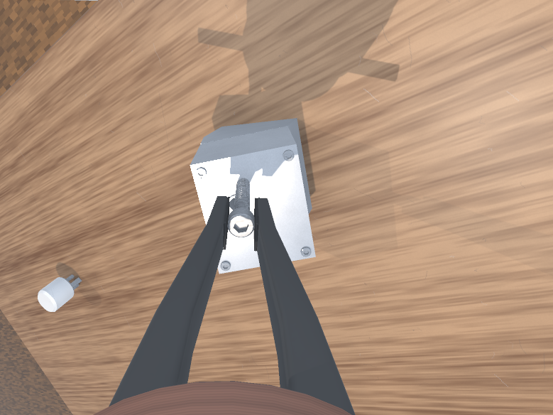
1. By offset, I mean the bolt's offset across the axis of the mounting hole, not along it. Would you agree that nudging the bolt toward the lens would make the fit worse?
Yes
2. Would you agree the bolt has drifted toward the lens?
Yes
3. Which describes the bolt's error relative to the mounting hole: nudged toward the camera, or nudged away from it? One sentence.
It's nudged toward the camera.
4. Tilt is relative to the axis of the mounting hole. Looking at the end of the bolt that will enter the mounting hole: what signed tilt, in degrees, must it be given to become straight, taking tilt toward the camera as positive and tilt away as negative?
-2°
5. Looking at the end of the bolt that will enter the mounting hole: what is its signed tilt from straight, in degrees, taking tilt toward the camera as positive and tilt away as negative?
2°
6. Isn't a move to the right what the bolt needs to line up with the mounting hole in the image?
No
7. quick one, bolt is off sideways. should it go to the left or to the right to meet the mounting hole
to the left
